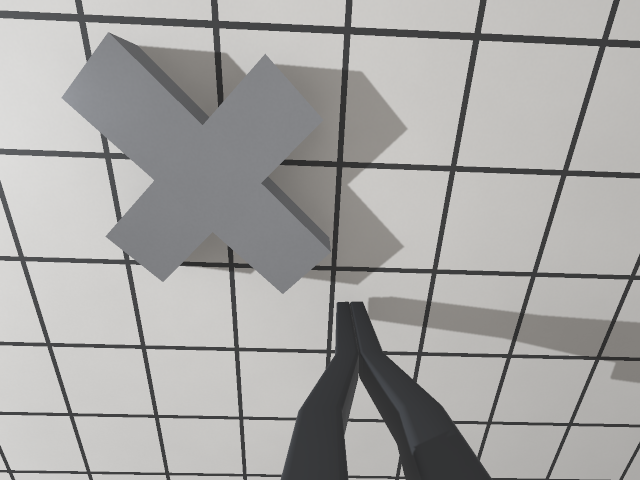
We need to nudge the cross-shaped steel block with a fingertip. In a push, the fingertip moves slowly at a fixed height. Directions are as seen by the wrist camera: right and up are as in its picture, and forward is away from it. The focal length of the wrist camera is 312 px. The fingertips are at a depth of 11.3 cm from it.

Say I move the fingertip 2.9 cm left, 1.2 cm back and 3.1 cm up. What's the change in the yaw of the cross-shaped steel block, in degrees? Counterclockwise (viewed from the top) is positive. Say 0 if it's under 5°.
0
